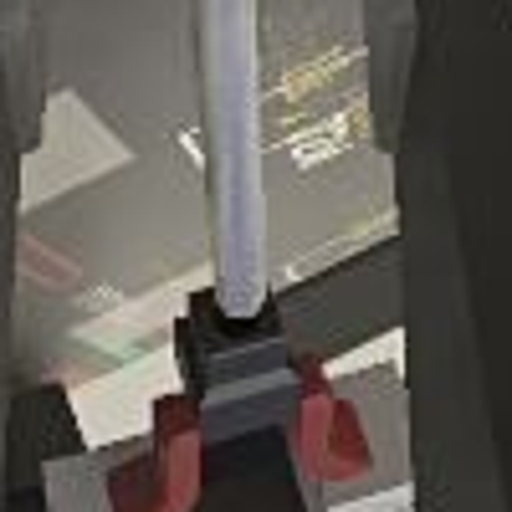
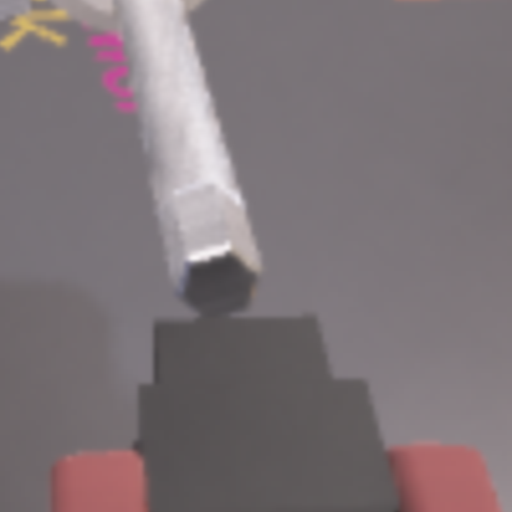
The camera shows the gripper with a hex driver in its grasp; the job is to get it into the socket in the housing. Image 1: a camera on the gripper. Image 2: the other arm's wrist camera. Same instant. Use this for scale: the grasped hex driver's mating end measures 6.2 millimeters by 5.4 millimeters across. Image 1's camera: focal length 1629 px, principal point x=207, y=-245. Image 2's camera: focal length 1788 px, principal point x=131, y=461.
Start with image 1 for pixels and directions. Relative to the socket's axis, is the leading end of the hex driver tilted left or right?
right

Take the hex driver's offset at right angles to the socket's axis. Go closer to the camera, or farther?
Farther.

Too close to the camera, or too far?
Too close.

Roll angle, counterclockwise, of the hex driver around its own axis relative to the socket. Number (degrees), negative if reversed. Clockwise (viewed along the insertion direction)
-16

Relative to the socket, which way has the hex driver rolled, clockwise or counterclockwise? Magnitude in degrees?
clockwise, 16 degrees

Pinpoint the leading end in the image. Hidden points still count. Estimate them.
x=240, y=297

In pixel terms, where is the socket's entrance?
x=236, y=314

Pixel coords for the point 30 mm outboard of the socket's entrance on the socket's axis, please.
x=240, y=193

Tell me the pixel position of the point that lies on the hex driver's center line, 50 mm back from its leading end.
x=225, y=55

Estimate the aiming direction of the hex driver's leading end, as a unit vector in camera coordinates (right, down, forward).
[0.04, 0.71, 0.70]

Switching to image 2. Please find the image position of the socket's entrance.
x=232, y=376

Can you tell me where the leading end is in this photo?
x=219, y=285

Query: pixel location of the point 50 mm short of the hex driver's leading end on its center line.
x=153, y=29

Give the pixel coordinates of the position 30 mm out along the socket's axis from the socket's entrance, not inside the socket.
x=198, y=169

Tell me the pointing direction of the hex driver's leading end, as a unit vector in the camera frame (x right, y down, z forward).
[0.08, 0.55, -0.83]

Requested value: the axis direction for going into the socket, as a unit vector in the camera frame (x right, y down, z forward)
[0.04, 0.58, -0.81]

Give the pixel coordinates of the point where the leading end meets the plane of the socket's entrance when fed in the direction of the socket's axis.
x=230, y=351

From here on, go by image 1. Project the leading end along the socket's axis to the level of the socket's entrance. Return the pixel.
x=239, y=328
